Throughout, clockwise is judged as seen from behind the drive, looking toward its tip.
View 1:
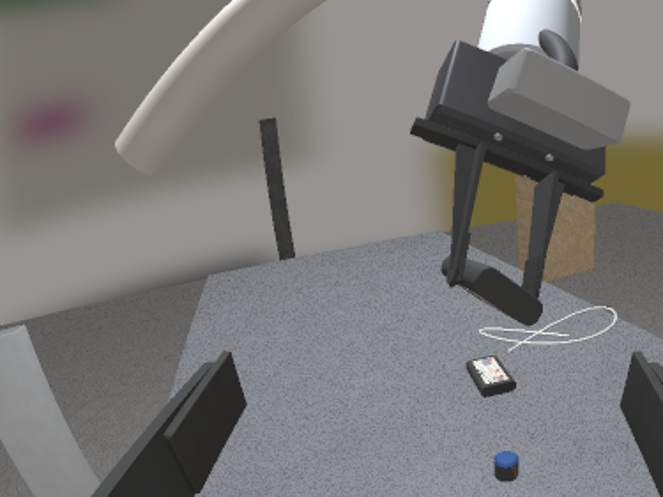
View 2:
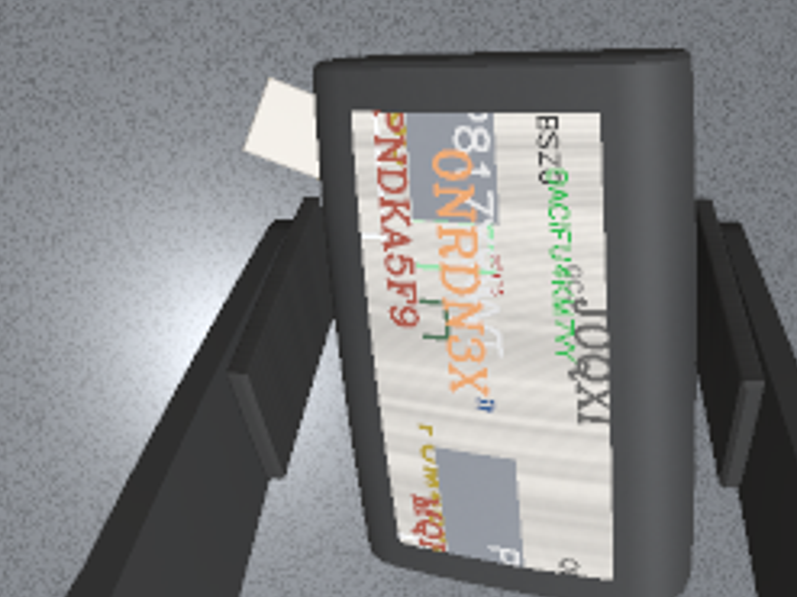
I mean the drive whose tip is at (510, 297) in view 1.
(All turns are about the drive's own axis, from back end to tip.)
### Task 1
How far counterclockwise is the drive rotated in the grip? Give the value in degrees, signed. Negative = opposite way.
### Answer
17
